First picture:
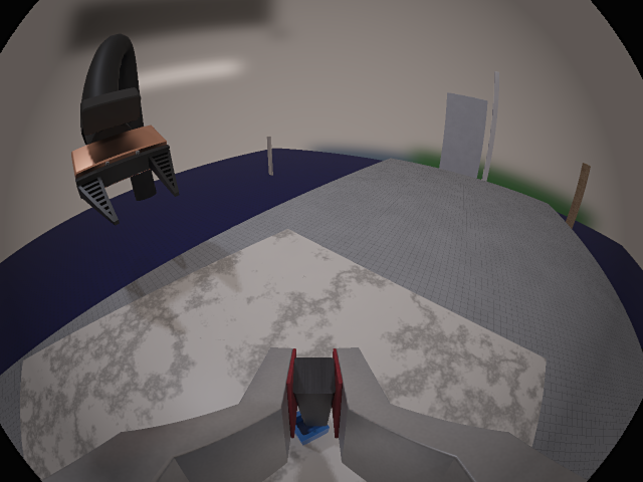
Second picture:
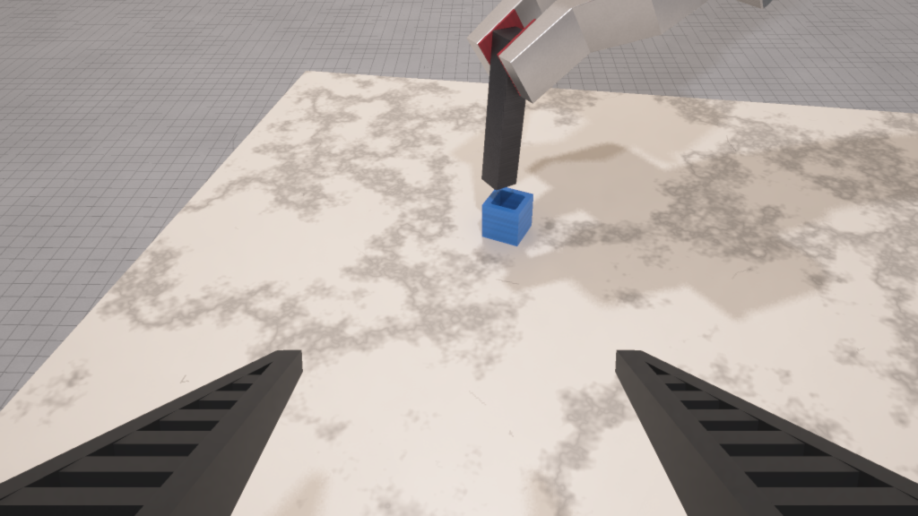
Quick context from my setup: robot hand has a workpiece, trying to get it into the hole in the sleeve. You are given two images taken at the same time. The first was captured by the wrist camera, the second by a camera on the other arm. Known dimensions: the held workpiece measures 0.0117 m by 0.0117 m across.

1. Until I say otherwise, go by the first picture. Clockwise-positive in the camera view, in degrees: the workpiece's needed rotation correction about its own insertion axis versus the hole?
-31°
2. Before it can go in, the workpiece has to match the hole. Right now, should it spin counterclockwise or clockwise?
counterclockwise
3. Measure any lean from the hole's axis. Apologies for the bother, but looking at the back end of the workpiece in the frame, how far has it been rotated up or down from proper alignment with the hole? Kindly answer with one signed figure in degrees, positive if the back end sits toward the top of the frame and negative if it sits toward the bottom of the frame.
-4°
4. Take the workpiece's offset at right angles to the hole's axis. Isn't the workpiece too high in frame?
Yes
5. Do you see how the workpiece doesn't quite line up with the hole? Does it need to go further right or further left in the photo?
It needs to go further left.
